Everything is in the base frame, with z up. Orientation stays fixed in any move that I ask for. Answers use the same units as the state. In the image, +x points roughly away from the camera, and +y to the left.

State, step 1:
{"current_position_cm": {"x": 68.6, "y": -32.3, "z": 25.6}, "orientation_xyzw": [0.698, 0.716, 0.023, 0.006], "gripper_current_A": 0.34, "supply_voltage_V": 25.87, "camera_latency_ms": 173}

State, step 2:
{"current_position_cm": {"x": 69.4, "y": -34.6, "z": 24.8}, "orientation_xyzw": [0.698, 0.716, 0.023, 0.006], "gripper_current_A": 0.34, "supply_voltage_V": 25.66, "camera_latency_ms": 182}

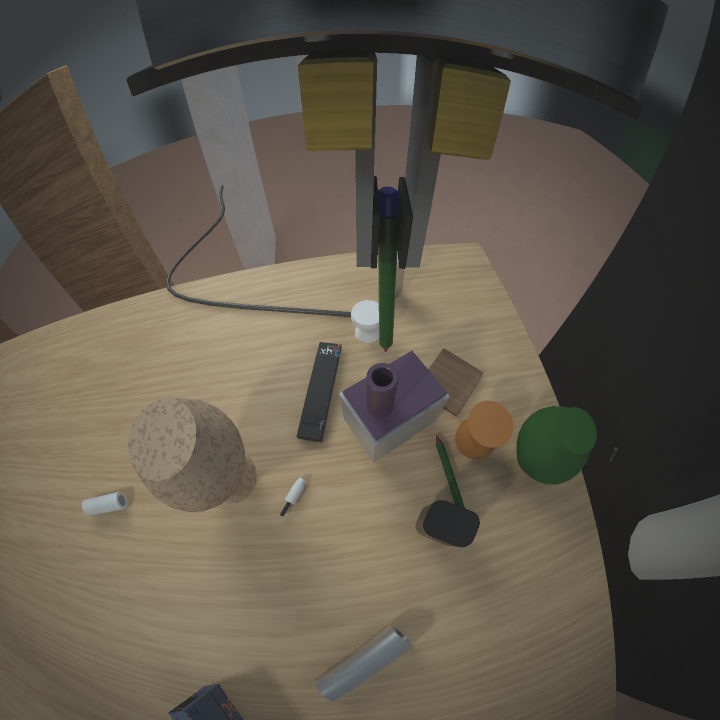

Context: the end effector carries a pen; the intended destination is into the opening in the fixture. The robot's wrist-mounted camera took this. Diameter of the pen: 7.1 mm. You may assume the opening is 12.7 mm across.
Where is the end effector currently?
{"x": 69.4, "y": -34.6, "z": 24.8}

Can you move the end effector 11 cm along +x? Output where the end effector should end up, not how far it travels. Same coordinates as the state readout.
{"x": 80.4, "y": -34.6, "z": 24.8}

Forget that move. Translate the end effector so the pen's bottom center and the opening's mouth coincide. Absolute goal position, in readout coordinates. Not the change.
{"x": 69.3, "y": -34.5, "z": 22.2}
